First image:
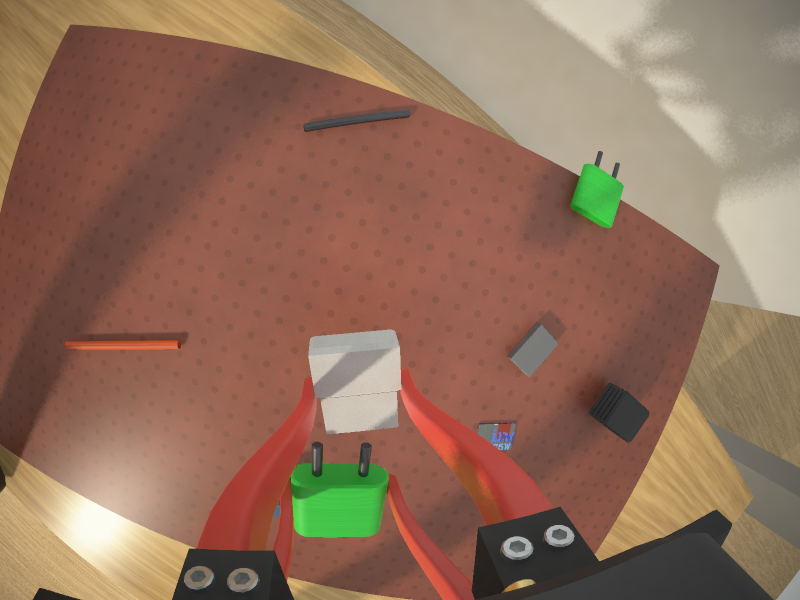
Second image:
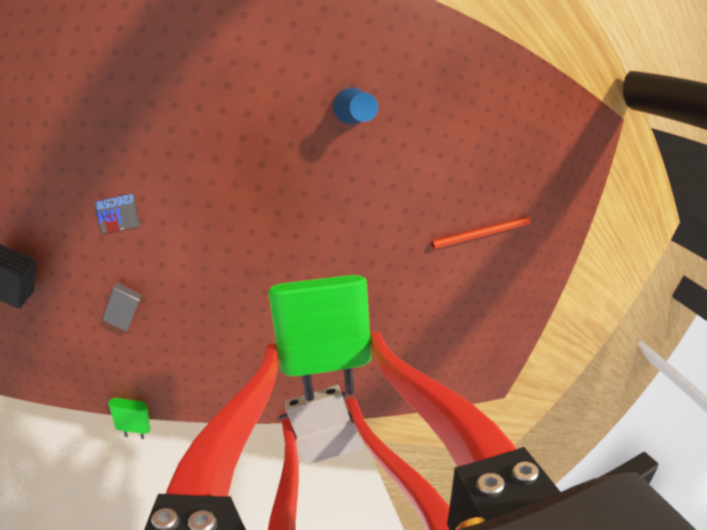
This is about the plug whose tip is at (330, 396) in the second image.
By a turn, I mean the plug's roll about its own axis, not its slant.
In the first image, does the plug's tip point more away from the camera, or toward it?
toward

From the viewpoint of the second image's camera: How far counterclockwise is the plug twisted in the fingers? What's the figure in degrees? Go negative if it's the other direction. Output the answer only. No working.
5

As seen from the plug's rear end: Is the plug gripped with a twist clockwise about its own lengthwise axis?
no
